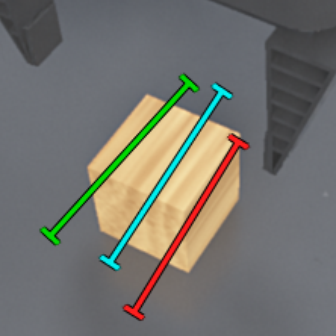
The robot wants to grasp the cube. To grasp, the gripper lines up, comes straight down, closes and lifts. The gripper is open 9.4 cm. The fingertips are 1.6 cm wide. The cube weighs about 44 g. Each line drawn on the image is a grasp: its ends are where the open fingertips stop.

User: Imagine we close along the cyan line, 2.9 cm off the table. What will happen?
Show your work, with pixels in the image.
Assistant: Open fingertips: [109, 262] and [222, 91]
Way in: clear.
The fingers overlap it by 1.3 cm from their tips.
Width at the pads: 4.2 cm
Once gripped, the pads press on it head-on.
Weight: about 44 g
Center of mass: [167, 183], 0.1 cm horizontally from the middle of where it's gripped
The pads can hold that.
Answer: It's held firmly, and lifts cleanly.
